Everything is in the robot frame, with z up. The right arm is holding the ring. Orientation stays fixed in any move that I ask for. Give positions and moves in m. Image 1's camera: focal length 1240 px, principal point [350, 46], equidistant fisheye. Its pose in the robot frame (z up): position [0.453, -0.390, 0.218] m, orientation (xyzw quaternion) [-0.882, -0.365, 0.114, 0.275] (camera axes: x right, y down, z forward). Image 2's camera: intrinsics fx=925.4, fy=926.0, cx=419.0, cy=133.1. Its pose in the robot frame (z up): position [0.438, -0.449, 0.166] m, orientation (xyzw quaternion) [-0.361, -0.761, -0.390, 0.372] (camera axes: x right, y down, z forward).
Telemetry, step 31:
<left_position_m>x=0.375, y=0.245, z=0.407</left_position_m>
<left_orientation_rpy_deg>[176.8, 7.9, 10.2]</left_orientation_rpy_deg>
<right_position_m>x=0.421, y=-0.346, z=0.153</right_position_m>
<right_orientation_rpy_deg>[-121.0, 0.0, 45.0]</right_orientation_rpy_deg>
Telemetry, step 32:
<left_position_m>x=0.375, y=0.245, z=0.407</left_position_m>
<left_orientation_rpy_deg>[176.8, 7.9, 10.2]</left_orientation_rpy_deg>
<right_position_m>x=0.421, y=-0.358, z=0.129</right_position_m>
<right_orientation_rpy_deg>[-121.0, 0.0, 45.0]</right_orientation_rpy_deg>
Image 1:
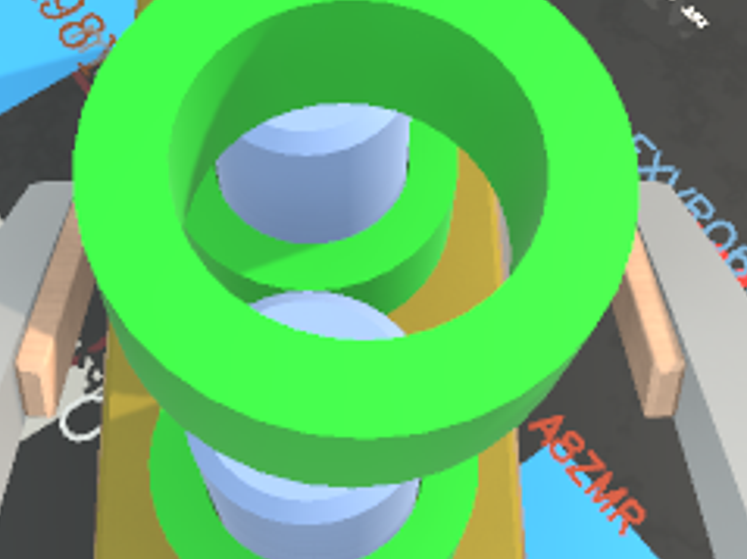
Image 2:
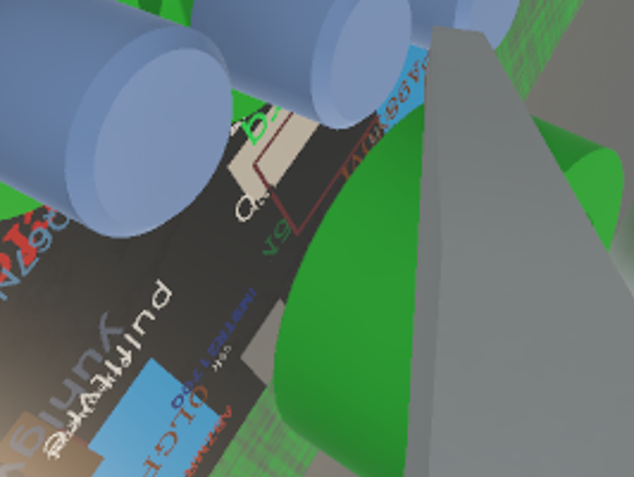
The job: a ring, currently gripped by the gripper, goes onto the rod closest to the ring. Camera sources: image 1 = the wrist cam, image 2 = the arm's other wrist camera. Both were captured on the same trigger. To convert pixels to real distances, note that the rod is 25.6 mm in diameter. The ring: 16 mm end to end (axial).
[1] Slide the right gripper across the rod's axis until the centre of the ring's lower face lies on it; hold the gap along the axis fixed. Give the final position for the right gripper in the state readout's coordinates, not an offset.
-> x=0.420, y=-0.363, z=0.129
